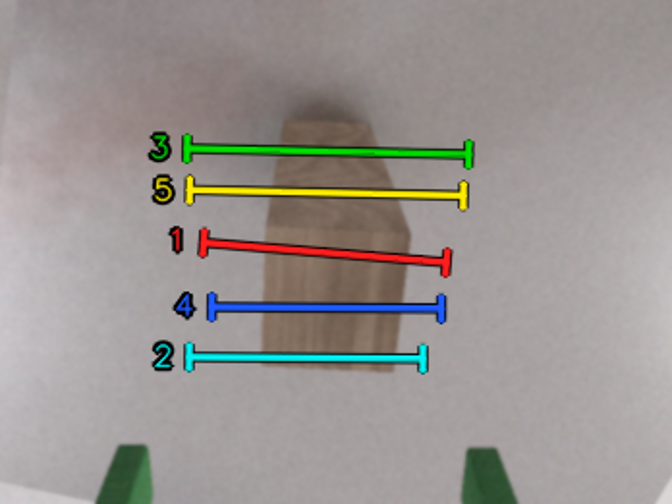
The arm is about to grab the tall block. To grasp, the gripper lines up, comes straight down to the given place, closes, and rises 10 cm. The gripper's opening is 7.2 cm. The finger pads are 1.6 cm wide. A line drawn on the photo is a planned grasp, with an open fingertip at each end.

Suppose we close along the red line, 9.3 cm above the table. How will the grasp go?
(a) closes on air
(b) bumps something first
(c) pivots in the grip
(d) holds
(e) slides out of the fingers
d
